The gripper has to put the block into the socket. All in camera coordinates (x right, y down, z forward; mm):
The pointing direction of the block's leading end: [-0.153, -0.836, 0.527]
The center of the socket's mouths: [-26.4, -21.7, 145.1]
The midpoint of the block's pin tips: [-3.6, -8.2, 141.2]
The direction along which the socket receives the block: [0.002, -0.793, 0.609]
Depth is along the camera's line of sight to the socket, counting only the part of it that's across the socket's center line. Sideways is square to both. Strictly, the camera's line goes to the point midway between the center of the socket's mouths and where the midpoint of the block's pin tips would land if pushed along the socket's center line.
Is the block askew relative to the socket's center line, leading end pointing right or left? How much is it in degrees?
left, 10°

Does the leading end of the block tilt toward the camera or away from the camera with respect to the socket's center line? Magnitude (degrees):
toward, 4°

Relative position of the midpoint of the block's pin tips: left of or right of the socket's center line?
right

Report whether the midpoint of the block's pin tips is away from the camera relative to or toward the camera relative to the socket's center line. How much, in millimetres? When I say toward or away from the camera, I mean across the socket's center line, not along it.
away, 1.8 mm
